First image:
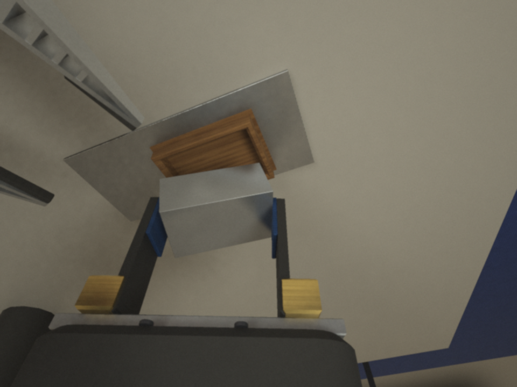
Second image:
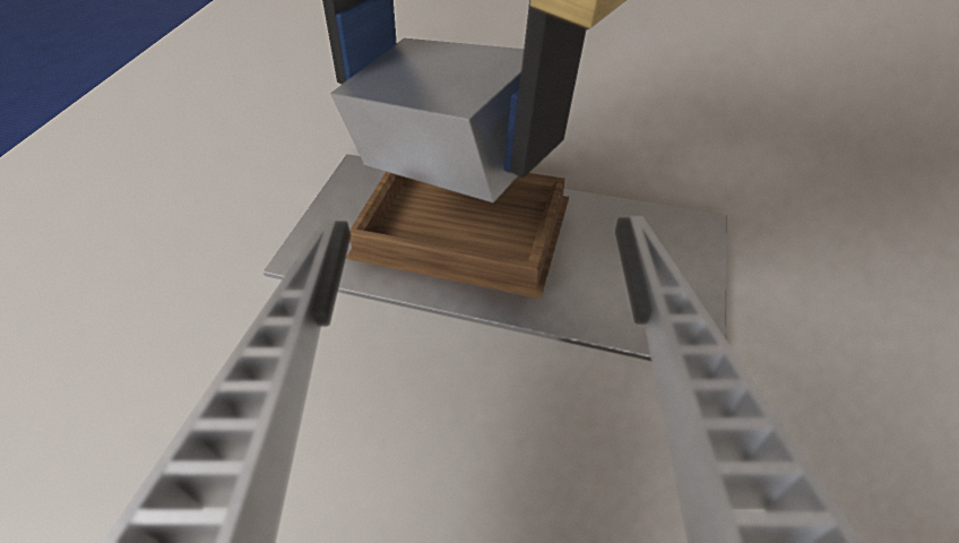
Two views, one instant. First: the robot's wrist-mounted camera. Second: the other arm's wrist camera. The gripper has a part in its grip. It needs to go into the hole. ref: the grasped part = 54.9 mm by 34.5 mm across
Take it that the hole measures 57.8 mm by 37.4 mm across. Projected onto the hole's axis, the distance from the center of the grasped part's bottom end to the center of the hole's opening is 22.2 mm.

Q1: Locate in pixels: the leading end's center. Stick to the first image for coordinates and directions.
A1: [214, 194]
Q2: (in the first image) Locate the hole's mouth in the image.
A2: [215, 169]
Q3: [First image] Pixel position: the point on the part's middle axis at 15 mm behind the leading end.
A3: [218, 211]
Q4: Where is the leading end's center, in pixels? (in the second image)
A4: [456, 150]
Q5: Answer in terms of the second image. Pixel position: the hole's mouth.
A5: [459, 204]
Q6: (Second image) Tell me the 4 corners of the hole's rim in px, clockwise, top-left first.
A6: [403, 159], [551, 183], [528, 258], [362, 226]
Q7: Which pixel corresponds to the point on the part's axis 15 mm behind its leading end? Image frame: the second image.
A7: [443, 109]
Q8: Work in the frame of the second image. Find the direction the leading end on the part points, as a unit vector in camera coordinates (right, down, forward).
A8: [0.24, 0.67, 0.70]
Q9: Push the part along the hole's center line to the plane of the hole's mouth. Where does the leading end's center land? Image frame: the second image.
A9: [461, 201]
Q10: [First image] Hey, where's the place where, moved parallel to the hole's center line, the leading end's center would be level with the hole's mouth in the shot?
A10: [216, 170]
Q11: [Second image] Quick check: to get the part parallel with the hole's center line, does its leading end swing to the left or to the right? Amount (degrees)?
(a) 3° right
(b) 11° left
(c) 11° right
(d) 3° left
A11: b
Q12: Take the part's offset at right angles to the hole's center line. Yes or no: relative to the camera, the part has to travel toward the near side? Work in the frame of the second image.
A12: Yes
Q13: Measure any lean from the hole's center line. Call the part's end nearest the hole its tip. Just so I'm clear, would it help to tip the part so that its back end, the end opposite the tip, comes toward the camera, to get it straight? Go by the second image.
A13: Yes
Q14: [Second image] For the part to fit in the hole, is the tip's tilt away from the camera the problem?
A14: No
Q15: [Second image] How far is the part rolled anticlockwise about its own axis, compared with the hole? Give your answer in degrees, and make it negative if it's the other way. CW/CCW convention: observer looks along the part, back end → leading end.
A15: -20
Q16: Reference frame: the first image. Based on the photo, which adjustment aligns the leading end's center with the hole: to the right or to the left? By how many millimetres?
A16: left, 1 mm
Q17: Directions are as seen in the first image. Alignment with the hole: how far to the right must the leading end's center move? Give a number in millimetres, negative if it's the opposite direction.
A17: -1
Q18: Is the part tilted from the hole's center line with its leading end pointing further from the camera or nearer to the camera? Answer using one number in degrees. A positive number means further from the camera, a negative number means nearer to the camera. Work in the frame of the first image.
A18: 6
